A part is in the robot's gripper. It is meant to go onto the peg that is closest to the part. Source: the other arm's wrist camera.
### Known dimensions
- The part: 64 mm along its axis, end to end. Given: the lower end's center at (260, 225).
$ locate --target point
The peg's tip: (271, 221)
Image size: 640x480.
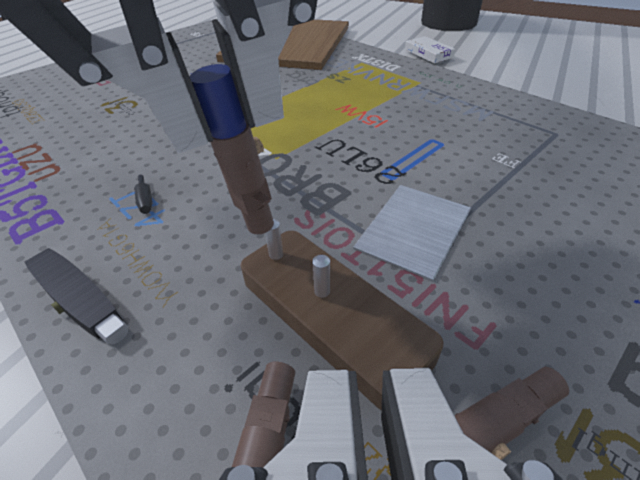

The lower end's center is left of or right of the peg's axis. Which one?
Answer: left

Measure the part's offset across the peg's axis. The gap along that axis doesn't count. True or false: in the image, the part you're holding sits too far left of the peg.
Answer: True

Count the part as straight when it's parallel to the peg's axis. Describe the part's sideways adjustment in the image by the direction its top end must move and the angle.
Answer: Right, 6.2°

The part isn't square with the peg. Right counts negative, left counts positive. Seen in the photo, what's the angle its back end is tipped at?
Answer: 6.2°

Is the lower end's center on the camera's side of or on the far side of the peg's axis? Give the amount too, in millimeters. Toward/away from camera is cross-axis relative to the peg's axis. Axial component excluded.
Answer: camera's side, 2.2 mm

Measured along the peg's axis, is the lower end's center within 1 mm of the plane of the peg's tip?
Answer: yes
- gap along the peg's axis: 0.7 mm
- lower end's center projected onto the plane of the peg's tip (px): (261, 226)
